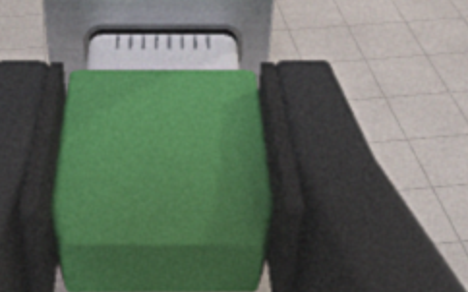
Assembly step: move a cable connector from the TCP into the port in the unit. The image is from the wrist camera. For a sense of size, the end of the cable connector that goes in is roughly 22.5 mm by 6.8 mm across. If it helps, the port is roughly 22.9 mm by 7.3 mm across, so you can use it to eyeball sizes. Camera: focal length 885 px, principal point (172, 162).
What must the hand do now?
It's lined up and straight, so slide it straight in.
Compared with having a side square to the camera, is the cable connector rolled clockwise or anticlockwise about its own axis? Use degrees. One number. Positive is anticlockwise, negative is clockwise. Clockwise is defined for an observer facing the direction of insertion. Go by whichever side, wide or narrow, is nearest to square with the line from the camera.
0
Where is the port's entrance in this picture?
(163, 48)
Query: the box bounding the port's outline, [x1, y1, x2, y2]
[87, 28, 238, 68]
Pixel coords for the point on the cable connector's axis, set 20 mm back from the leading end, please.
(162, 135)
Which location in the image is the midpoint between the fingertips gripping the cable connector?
(162, 115)
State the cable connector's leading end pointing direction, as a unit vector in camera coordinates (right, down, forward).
[0.00, -0.66, 0.75]
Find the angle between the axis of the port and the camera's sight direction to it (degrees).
34
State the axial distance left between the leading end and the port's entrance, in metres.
0.001
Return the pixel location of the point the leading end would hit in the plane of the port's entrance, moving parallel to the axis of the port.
(162, 48)
